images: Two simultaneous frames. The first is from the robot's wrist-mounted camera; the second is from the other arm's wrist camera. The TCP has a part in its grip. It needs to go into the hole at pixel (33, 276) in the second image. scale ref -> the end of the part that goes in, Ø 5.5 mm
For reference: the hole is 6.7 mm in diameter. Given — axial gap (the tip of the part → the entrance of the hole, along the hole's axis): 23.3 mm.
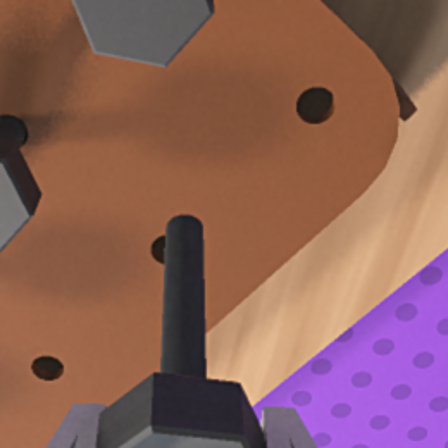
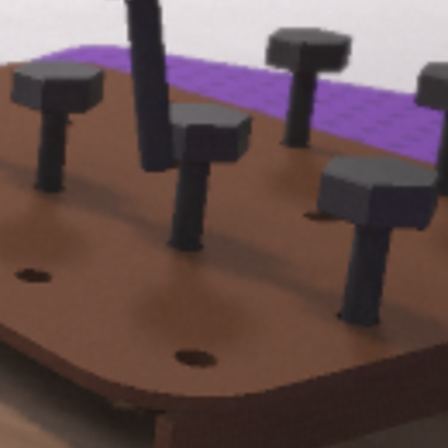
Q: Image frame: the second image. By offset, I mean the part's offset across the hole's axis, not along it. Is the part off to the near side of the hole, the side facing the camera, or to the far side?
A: near
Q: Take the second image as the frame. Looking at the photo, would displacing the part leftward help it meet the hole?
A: Yes
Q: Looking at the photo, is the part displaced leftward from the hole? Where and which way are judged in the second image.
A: No
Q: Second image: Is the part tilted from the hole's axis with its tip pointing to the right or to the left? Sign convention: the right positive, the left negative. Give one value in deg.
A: +10
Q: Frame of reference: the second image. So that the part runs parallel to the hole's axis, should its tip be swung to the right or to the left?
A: Left
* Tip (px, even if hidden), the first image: [184, 226]
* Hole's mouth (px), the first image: [168, 250]
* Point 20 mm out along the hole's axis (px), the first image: [163, 316]
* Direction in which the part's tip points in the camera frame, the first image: [-0.02, -0.63, 0.77]
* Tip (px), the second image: [157, 168]
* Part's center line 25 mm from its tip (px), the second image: [144, 20]
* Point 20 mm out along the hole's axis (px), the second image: [42, 168]
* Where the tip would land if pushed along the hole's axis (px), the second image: [143, 299]
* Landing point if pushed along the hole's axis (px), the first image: [187, 157]
